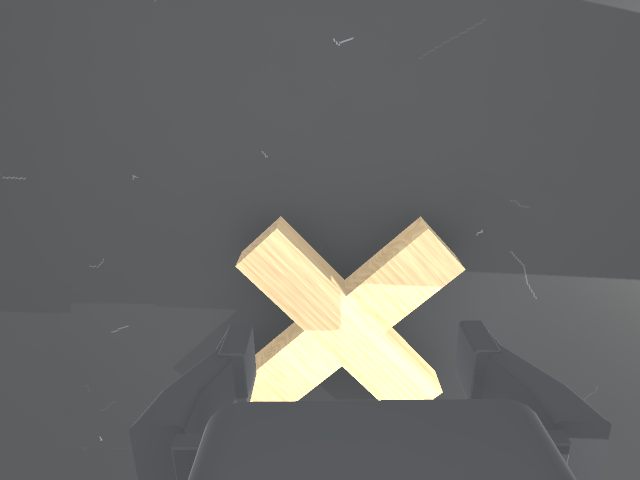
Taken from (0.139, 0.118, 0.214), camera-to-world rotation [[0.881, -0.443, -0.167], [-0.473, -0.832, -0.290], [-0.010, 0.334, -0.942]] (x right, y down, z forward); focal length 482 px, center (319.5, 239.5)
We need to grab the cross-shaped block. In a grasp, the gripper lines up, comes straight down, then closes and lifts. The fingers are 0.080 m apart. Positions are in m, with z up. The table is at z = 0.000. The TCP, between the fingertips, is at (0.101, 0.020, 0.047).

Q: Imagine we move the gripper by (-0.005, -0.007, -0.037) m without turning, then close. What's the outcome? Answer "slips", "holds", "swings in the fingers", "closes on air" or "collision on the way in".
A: holds

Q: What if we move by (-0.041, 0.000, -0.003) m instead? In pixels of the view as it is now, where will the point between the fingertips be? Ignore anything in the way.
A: (266, 384)

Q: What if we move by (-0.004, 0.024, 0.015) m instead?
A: (316, 324)

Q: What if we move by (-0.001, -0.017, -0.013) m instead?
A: (370, 364)

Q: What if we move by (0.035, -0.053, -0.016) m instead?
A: (476, 388)

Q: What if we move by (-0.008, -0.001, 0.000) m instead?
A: (337, 358)

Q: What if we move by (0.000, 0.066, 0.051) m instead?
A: (251, 260)
